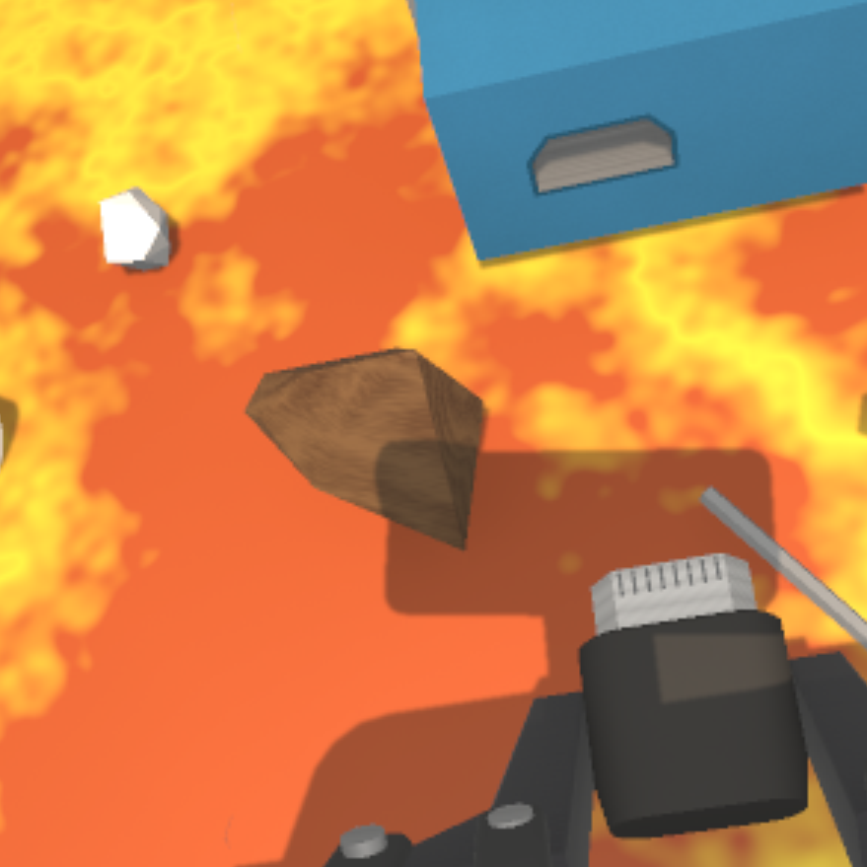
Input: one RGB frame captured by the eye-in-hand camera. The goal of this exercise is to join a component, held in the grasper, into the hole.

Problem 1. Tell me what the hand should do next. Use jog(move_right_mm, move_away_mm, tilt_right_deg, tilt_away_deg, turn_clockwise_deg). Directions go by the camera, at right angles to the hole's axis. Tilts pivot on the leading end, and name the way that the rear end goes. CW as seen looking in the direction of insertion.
jog(0.0, 0.3, 0, 0, 0)
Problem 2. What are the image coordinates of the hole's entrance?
(601, 154)
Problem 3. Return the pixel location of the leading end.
(669, 576)
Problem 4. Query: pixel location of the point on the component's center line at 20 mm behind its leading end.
(691, 714)
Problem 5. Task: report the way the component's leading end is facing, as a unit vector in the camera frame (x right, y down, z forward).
[-0.10, -0.92, 0.38]
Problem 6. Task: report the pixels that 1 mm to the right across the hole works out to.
6.3
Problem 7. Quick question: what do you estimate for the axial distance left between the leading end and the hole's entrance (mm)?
74.9
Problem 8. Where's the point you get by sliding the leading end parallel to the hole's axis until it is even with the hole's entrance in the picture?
(601, 152)
